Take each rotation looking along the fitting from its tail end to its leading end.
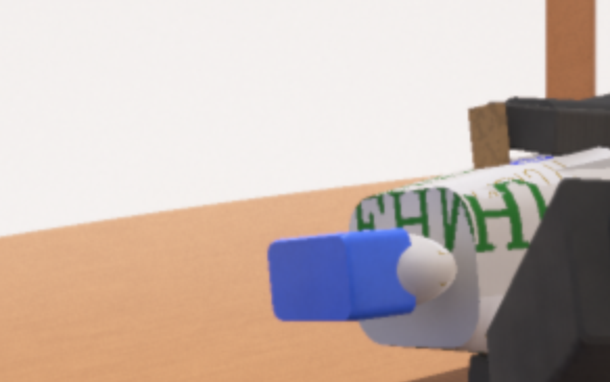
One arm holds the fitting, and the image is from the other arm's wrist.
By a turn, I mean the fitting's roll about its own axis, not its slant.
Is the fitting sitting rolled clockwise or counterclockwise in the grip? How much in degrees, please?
12° clockwise
